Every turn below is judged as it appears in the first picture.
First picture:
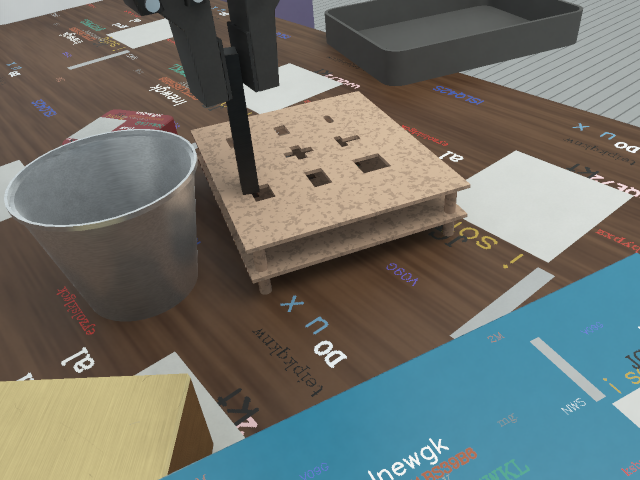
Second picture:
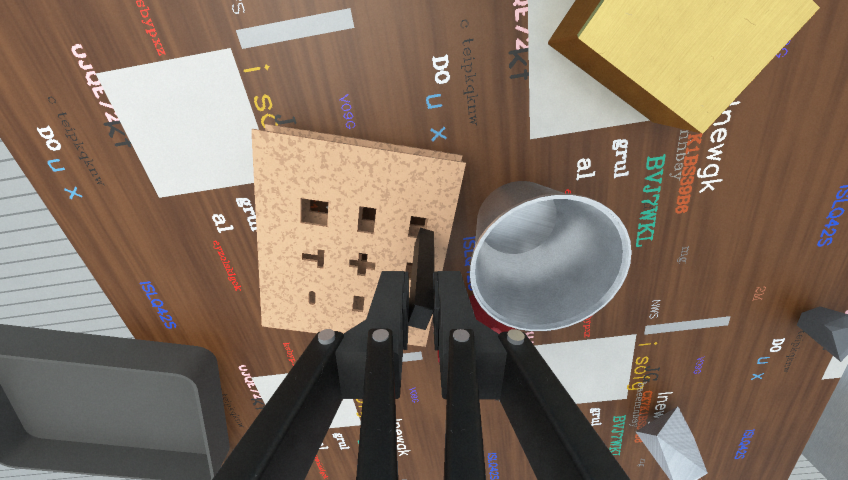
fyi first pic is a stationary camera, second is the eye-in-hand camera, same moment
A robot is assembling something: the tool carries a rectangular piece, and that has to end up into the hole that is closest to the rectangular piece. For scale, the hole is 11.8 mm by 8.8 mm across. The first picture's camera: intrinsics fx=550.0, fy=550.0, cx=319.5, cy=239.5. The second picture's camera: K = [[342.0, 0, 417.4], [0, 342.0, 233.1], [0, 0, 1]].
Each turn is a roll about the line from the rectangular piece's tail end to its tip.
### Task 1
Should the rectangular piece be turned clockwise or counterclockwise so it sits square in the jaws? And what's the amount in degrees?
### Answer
counterclockwise, 17°
